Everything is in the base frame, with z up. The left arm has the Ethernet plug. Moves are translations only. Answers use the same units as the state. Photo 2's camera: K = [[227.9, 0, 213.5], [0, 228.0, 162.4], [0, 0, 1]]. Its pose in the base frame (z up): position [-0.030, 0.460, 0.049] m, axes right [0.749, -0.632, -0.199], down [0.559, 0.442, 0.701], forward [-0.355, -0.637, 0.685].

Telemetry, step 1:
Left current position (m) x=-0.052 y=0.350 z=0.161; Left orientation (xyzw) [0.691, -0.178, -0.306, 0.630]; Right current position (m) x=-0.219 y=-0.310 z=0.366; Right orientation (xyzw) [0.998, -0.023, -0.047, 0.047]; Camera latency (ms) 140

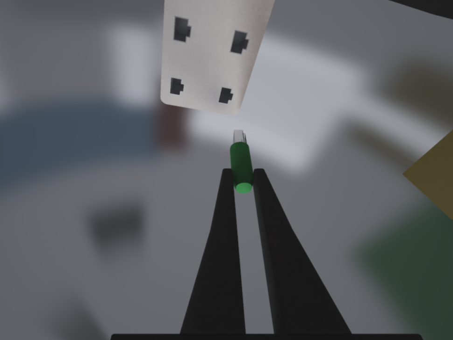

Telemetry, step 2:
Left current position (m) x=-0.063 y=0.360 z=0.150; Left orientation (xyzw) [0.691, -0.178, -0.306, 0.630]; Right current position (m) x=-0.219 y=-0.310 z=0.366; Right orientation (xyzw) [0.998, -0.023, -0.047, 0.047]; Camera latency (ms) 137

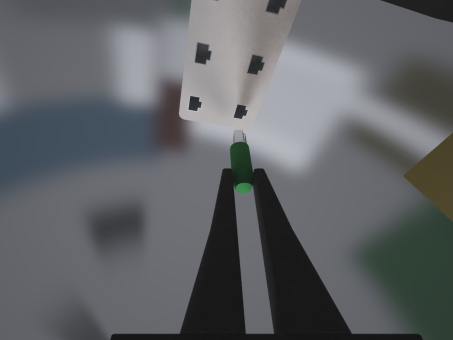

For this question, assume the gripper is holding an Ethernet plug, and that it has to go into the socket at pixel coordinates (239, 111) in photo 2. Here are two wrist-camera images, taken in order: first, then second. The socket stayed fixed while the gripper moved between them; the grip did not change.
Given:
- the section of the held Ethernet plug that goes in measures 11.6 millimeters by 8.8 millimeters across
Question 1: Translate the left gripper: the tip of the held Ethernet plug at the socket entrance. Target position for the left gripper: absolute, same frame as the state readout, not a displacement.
x=-0.074 y=0.347 z=0.140
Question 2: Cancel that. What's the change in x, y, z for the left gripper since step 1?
x=-0.011 y=0.010 z=-0.011
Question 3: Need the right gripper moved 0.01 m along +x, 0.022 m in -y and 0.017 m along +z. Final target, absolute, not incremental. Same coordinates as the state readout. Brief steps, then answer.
Now at x=-0.219 y=-0.310 z=0.366
Move by x=0.010 y=-0.022 z=0.017
x: -0.219 + 0.010 = -0.209
y: -0.310 - 0.022 = -0.332
z: 0.366 + 0.017 = 0.383
Answer: x=-0.209 y=-0.332 z=0.383
